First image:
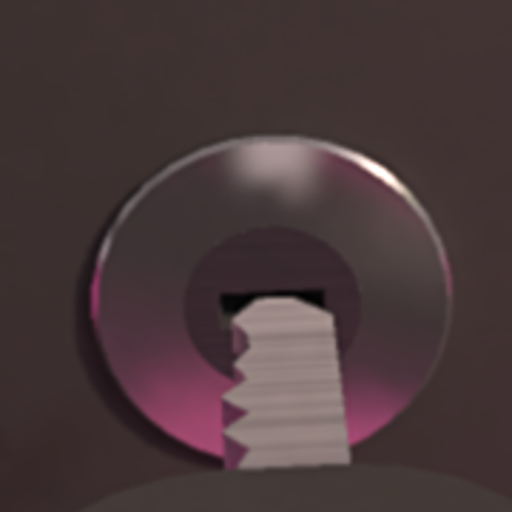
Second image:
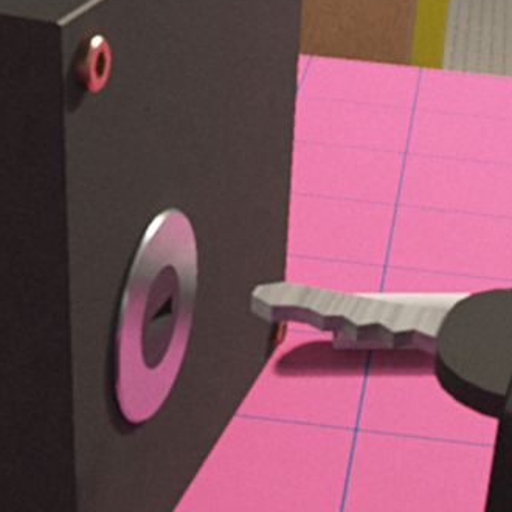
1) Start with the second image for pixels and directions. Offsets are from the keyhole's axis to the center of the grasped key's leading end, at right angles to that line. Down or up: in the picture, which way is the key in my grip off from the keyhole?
up
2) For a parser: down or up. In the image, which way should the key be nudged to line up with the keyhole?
down
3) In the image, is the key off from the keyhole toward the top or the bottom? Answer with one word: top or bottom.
top
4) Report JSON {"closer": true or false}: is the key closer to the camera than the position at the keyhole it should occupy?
{"closer": true}
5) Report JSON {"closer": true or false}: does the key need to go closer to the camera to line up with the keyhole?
{"closer": false}
